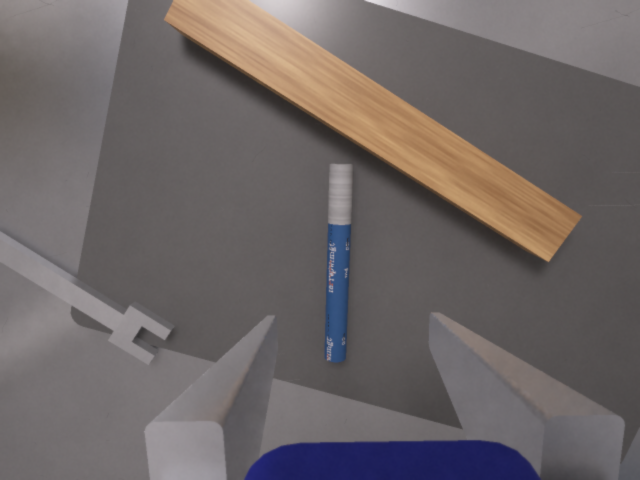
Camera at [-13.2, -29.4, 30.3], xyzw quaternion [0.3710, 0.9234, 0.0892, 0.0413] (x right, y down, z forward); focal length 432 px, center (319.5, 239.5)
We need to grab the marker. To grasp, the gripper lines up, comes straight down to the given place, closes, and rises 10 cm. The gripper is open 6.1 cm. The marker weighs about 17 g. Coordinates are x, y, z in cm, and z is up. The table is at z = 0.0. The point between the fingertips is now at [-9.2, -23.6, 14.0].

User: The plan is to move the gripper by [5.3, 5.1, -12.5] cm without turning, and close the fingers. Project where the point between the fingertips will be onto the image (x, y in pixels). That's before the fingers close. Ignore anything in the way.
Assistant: [335, 357]

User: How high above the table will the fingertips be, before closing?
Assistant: 1.4 cm

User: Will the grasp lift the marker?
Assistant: No.
